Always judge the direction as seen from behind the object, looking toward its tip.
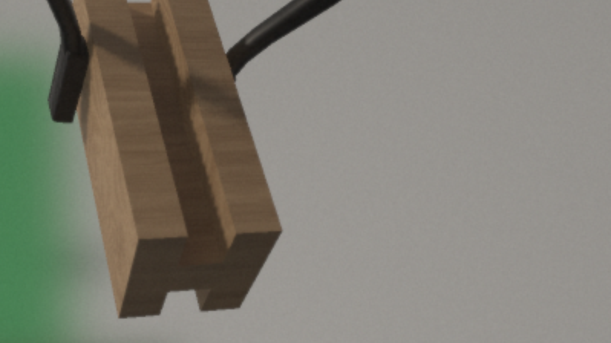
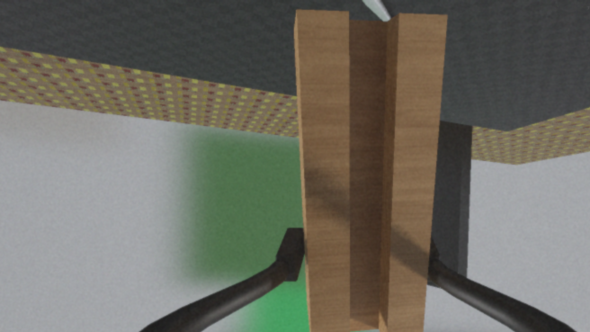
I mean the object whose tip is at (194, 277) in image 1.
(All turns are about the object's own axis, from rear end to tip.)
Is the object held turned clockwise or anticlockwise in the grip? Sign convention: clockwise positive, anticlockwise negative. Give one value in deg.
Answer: 10
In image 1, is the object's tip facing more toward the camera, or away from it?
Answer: Toward
